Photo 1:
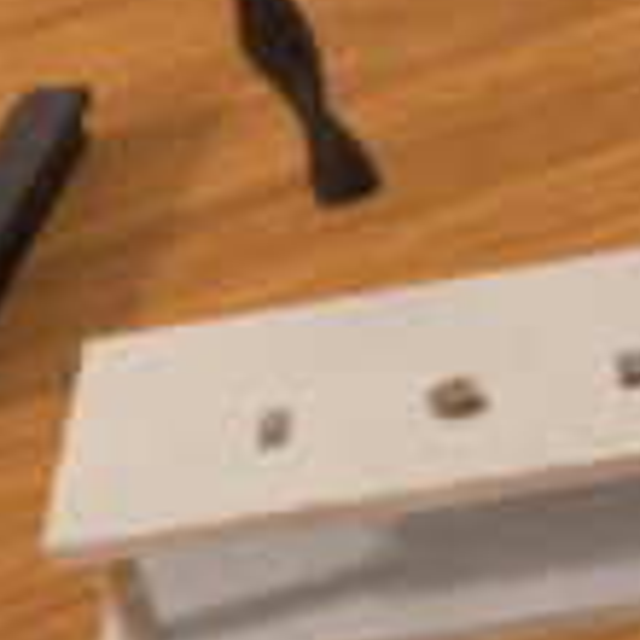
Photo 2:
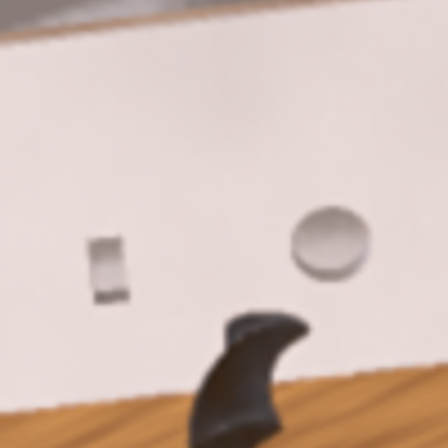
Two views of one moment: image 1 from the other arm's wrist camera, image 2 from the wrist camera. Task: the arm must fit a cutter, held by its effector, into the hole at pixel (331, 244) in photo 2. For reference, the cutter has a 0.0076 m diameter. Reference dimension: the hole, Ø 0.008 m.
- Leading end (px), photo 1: (351, 196)
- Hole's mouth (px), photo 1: (460, 398)
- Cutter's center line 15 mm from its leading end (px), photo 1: (298, 84)
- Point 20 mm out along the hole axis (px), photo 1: (429, 255)
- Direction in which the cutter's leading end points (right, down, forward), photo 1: [0.37, 0.81, 0.45]
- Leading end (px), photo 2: (267, 328)
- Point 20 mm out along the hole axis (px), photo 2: (349, 327)
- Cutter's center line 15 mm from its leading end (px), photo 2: (242, 403)
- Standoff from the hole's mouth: 27 mm
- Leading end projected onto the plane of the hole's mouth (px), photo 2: (251, 217)
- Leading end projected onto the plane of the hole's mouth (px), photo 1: (397, 388)

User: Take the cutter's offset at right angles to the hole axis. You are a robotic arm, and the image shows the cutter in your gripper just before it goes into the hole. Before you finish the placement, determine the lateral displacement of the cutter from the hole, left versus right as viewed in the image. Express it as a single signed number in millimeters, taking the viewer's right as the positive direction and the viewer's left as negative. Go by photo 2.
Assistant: -7 mm

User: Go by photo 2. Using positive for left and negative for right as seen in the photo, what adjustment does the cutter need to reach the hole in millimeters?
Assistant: -7 mm

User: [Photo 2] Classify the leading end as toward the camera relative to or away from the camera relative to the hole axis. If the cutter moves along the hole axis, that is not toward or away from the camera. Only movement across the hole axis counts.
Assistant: Toward

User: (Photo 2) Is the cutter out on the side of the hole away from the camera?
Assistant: No

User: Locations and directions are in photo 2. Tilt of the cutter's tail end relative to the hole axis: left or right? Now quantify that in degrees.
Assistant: 11° left
